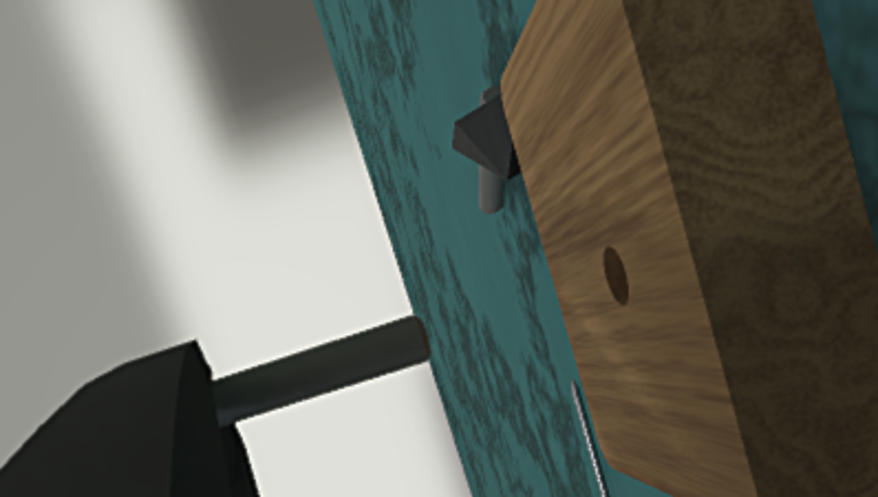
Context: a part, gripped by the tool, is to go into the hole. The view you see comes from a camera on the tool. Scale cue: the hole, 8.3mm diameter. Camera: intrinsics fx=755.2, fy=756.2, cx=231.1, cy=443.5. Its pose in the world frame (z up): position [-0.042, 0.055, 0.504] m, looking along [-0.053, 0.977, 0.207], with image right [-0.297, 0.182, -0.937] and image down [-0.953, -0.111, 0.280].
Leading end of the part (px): (425, 336)
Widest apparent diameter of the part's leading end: 38 px
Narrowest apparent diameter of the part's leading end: 5 px
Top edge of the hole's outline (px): (607, 246)
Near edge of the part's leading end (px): (427, 335)
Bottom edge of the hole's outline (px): (623, 305)
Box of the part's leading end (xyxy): [419, 318, 431, 354]
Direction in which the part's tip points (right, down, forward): [0.94, -0.29, -0.16]
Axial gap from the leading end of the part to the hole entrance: 26.1 mm
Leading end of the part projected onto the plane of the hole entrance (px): (616, 276)

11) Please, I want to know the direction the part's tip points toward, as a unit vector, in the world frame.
[0.01, 0.05, -1.00]

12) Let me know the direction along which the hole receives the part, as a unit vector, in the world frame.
[0.00, 0.00, -1.00]

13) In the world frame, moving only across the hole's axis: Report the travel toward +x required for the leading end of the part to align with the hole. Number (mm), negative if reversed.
0.1

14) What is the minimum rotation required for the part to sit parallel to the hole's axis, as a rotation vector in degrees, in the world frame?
[-3, 1, 0]

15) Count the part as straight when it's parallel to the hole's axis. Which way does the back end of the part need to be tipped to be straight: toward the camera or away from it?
The back end needs to be tipped away from the camera.

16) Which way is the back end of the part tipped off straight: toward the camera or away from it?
The back end is tipped toward the camera.

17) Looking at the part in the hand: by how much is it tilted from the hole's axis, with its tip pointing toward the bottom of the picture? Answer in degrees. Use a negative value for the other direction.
-1
